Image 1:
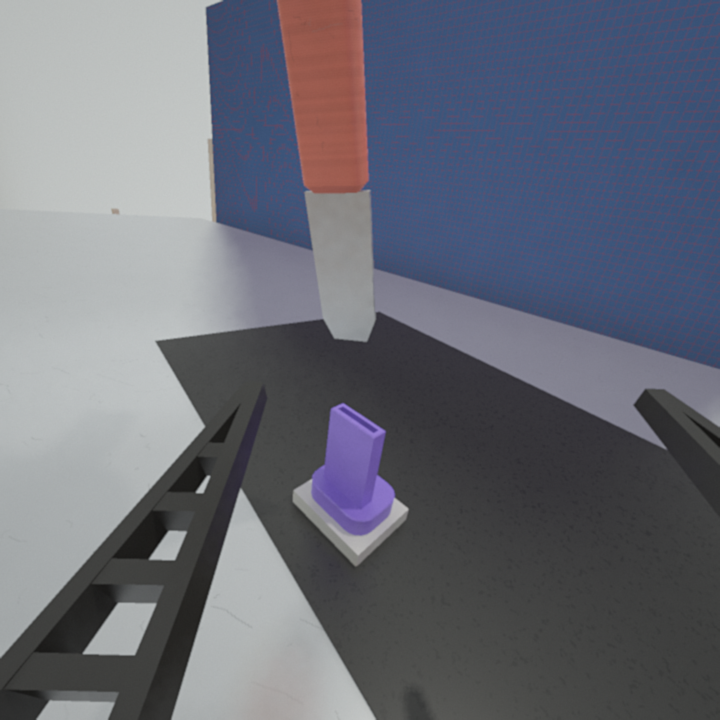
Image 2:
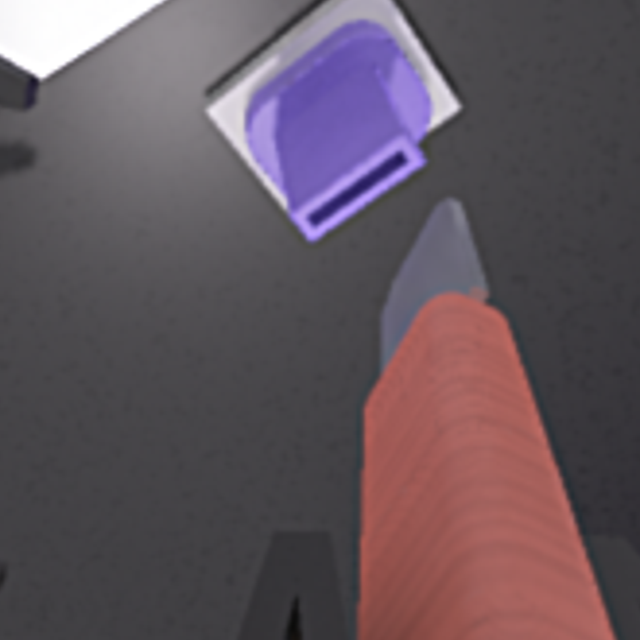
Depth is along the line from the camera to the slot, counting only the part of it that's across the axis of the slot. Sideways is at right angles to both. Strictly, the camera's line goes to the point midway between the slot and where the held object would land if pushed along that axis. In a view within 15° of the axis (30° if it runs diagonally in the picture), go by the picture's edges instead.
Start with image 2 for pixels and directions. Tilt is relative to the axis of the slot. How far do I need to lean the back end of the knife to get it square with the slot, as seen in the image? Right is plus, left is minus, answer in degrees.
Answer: 4°
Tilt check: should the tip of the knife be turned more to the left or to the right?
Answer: left
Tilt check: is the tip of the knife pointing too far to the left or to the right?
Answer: right
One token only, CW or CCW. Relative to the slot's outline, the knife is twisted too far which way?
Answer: CCW
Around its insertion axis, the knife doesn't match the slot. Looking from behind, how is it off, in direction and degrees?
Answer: Counter-clockwise by 29°
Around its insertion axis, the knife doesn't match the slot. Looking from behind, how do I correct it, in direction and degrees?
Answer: Clockwise by 29°
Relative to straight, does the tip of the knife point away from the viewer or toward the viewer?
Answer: away
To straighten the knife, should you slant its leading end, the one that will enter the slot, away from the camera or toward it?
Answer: toward
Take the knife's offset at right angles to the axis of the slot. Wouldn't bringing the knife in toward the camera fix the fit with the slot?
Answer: No
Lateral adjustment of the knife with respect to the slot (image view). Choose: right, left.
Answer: Left
